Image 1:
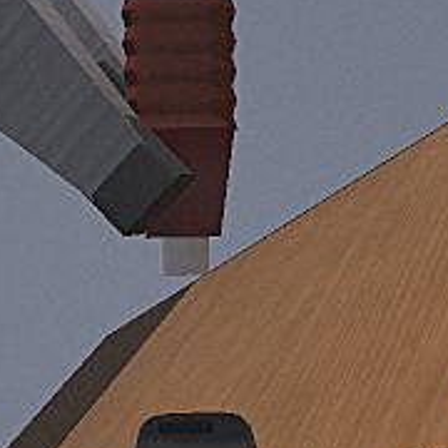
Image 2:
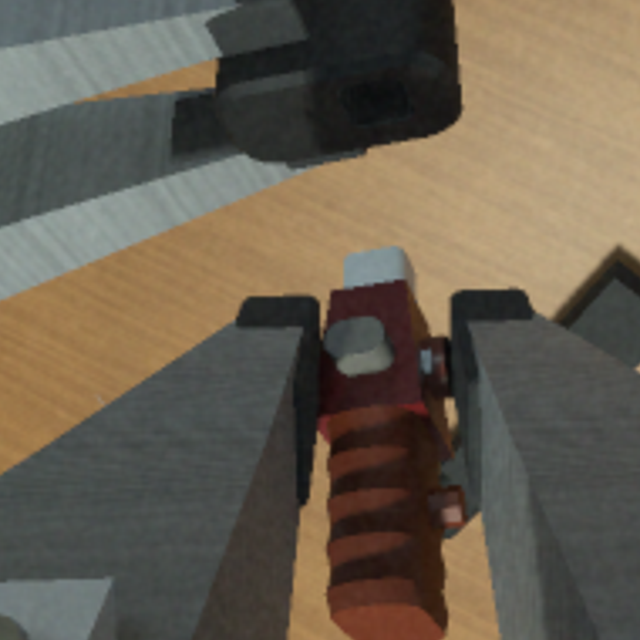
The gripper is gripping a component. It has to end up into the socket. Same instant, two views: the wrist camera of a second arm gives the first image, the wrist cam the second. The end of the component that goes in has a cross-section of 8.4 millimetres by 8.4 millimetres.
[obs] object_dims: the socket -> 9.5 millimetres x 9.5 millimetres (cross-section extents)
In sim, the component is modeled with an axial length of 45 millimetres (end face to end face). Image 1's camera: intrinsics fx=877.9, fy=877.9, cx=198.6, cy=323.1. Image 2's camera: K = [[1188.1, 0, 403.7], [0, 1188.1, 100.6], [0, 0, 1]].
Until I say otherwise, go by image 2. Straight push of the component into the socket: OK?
Yes. It's lined up and straight, so slide it straight in.
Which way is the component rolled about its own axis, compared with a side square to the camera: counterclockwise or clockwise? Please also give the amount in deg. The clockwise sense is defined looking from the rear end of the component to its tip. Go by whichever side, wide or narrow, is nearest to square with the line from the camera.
14° counterclockwise
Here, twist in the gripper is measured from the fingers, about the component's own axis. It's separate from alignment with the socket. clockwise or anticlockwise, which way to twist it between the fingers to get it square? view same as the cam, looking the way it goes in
clockwise
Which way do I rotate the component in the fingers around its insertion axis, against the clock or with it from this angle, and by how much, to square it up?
With the clock, 14°
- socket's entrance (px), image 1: (187, 426)
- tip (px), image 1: (184, 273)
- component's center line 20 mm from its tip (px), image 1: (181, 155)
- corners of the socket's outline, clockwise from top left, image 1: (161, 420), (213, 419), (215, 433), (159, 434)
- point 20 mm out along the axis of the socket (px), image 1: (184, 314)
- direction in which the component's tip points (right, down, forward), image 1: [0.02, 0.99, 0.13]
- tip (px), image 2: (379, 264)
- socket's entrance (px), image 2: (375, 104)
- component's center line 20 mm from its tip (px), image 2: (383, 407)
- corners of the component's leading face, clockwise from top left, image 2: (342, 254), (401, 244), (416, 274), (359, 283)
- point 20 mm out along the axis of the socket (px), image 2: (378, 219)
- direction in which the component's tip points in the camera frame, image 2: [-0.04, -0.78, 0.62]
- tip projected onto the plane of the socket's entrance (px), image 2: (375, 104)
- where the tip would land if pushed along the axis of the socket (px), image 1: (188, 426)
